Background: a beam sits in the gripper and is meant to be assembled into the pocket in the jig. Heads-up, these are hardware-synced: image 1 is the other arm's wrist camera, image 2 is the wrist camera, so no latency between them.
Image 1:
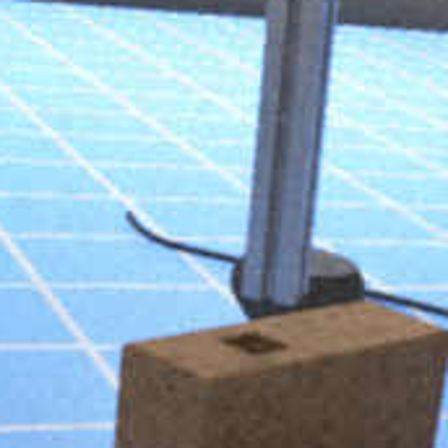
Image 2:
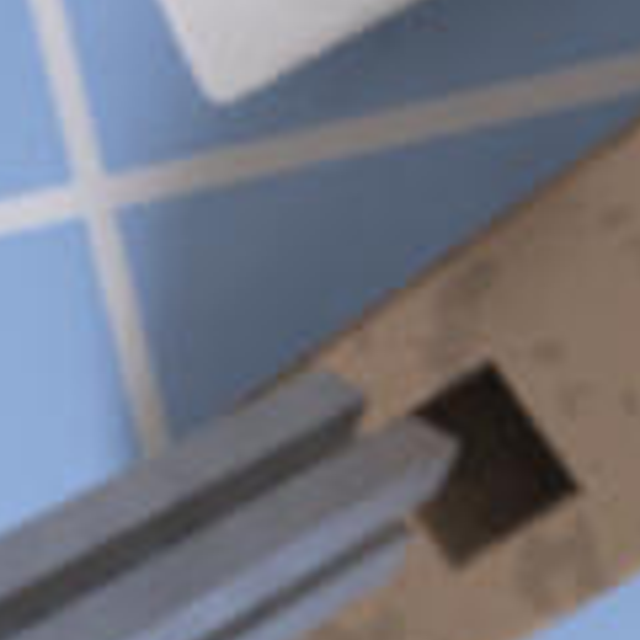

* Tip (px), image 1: (274, 293)
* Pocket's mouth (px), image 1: (254, 343)
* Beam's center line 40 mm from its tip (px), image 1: (296, 77)
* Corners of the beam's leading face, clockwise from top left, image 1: (241, 296), (257, 282), (307, 291), (292, 305)
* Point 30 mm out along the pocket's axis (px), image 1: (271, 188)
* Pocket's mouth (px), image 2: (470, 462)
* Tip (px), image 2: (357, 471)
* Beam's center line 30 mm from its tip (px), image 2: (120, 609)
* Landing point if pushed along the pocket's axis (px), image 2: (435, 424)
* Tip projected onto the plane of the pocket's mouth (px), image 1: (268, 348)

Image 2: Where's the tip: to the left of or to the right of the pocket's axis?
Left

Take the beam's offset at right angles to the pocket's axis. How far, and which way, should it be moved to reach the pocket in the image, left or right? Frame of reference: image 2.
2.8 mm right

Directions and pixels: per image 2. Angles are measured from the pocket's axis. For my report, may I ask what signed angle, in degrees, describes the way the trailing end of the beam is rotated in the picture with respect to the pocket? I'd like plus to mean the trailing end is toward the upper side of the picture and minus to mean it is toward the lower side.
+2°

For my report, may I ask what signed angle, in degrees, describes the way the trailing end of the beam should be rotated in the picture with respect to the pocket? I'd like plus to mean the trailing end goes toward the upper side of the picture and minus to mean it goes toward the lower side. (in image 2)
-2°

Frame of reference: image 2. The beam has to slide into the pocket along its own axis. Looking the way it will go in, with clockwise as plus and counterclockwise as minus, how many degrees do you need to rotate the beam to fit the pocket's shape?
+28°

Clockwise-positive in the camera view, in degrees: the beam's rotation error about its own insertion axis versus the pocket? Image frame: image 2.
-28°

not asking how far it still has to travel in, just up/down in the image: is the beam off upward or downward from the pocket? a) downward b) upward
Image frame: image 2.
b

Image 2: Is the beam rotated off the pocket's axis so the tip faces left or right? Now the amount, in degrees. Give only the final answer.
Left, 1°
